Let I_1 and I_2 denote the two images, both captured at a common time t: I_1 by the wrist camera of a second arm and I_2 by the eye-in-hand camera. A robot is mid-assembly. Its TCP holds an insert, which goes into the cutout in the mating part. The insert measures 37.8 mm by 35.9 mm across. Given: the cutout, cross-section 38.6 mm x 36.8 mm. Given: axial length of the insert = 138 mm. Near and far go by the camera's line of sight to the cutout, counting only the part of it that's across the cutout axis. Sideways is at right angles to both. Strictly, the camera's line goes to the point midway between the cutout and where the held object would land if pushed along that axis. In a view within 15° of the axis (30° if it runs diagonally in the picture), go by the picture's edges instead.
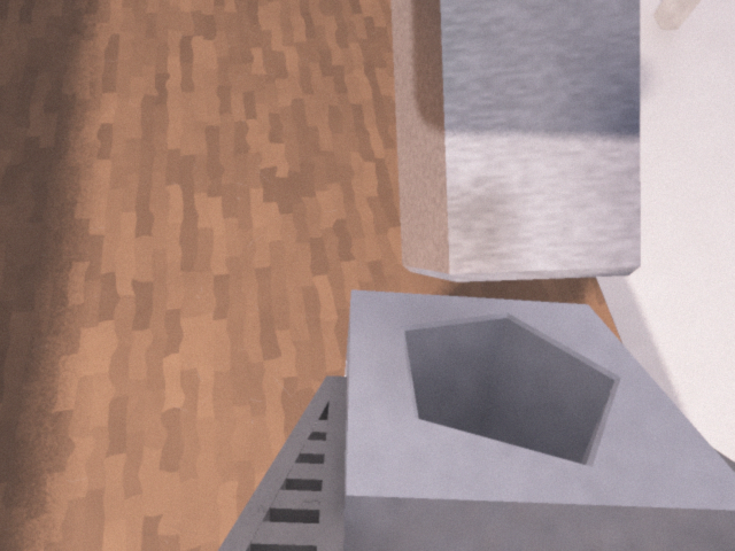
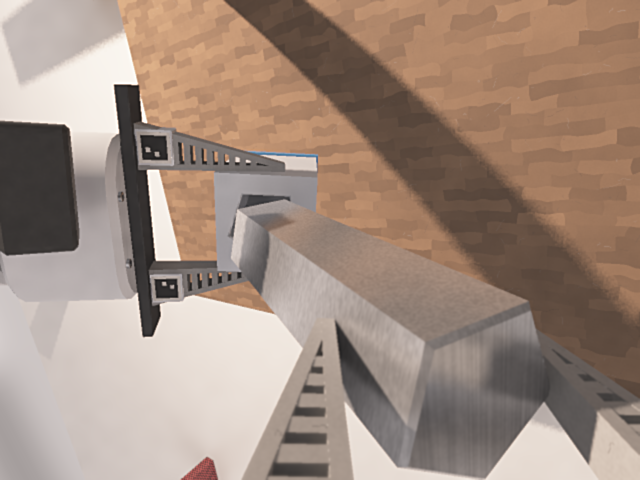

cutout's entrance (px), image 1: [504, 370]
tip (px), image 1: [517, 270]
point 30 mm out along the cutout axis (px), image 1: [547, 207]
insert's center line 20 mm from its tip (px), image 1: [514, 144]
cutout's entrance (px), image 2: [265, 226]
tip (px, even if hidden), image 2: [266, 236]
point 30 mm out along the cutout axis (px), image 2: [258, 246]
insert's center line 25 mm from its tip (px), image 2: [283, 248]
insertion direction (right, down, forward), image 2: [-0.02, -0.35, 0.94]
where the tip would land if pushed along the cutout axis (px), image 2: [269, 224]
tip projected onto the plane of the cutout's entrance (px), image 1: [494, 362]

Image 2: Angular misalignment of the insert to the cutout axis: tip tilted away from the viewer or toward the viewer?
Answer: away

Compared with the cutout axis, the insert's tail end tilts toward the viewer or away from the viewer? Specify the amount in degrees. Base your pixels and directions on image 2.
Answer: toward, 13 degrees

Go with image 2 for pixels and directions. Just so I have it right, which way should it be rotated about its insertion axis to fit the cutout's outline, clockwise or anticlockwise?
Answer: Clockwise

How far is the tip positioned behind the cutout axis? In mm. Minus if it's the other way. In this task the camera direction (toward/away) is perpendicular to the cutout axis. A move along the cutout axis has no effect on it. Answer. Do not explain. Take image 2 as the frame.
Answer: -1.7

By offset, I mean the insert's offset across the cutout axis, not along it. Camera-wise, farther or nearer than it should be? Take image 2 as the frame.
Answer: Nearer

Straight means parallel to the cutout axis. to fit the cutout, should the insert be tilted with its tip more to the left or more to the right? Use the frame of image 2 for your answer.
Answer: right
